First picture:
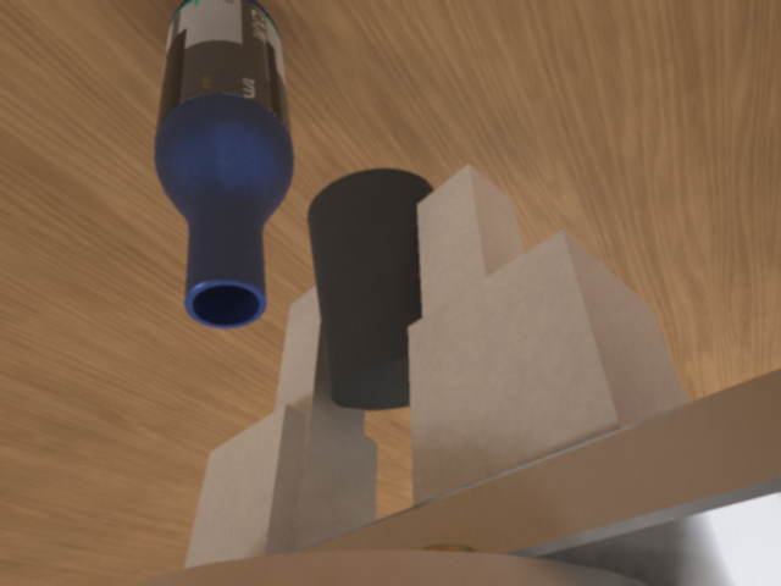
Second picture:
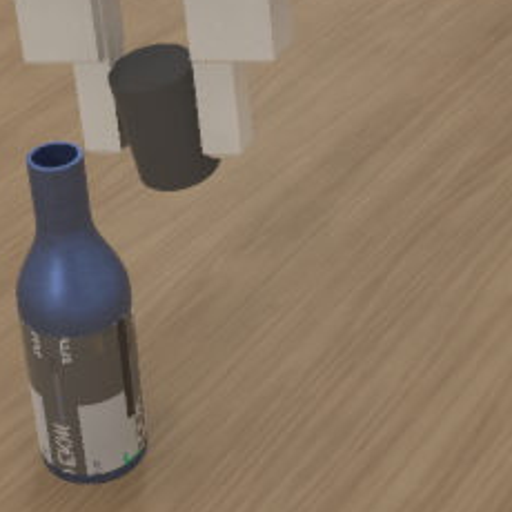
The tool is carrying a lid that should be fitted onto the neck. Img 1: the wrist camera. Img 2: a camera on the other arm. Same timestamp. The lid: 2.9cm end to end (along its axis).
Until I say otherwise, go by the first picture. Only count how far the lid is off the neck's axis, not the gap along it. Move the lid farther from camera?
Yes
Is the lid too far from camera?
No
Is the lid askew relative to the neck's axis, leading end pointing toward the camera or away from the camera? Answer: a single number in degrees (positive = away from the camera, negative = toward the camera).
-11
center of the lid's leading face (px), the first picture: (372, 210)
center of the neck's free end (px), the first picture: (226, 306)
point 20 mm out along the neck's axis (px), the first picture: (226, 399)
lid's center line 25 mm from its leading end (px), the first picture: (401, 357)
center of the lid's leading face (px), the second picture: (180, 165)
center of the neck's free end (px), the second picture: (54, 155)
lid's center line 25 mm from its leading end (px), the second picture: (154, 81)
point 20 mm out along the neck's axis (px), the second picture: (45, 87)
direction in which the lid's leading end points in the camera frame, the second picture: [0.26, 0.80, 0.54]
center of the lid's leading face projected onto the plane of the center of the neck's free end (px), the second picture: (181, 180)
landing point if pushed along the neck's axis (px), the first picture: (368, 192)
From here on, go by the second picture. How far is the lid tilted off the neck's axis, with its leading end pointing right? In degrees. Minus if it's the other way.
10
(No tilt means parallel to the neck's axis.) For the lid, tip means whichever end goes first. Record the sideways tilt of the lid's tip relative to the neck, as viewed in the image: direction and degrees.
Right, 10°
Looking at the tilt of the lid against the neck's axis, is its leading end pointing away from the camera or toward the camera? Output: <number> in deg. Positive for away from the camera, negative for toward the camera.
3
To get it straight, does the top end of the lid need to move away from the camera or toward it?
Away
